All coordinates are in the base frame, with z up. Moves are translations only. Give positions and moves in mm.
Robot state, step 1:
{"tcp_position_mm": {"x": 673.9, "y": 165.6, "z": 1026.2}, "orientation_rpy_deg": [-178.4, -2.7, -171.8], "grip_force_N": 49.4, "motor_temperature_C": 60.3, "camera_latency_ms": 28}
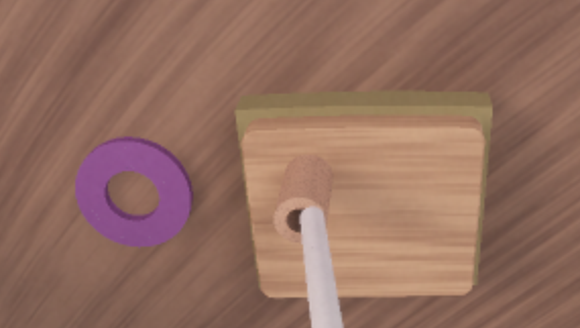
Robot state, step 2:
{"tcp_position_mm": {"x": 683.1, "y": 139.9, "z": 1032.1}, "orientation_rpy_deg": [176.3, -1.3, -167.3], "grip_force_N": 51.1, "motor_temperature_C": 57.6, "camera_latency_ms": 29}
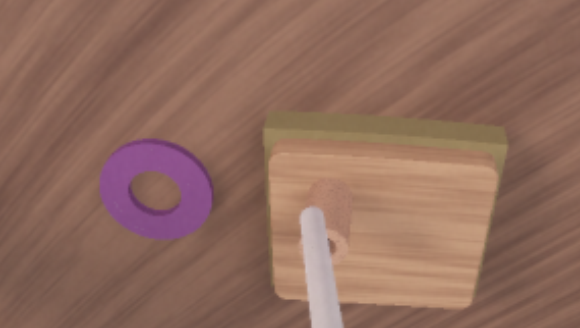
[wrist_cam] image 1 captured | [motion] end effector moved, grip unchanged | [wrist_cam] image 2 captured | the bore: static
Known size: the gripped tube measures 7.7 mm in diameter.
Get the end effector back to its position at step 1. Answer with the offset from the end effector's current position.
{"x": -9.2, "y": 25.7, "z": -5.9}
